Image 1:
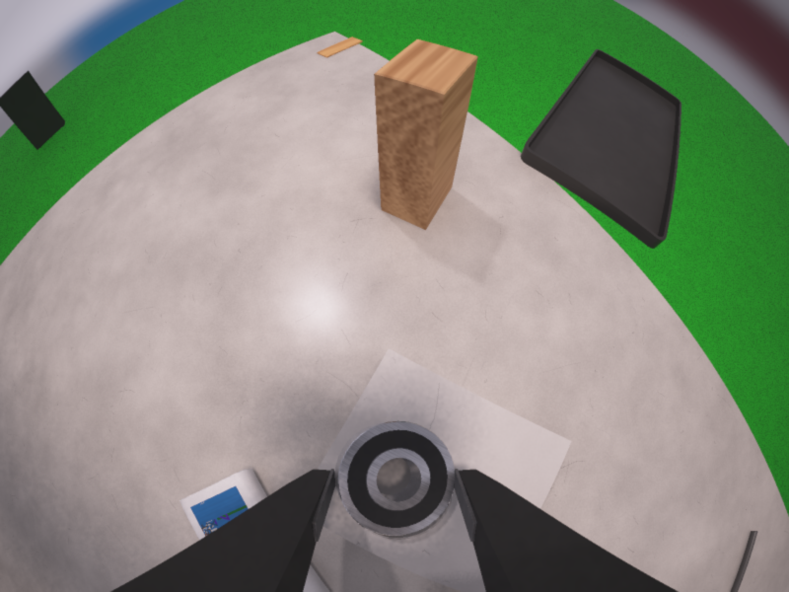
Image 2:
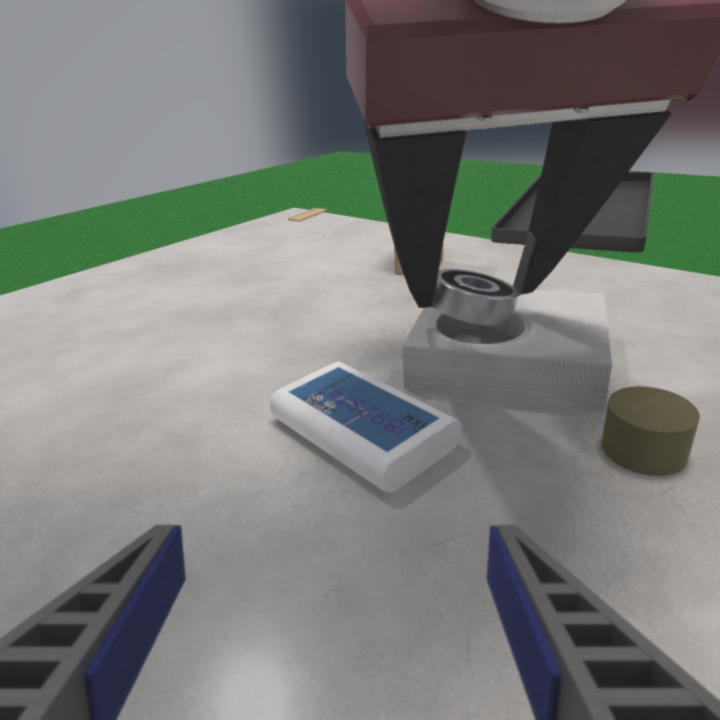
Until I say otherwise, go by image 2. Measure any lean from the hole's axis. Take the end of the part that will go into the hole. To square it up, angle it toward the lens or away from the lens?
Away from the lens
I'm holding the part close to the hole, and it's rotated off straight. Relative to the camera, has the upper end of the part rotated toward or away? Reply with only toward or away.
away
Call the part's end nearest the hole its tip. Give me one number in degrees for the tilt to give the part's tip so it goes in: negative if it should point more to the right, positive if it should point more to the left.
-13°
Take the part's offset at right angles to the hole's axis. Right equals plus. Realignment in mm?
5.2 mm
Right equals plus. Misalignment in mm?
-5.2 mm
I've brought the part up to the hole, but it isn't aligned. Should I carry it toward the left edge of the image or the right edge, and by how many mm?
The right edge, 5.2 mm
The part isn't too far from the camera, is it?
Yes, it is.
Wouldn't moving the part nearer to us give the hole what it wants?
Yes
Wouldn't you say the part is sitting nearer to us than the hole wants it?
No
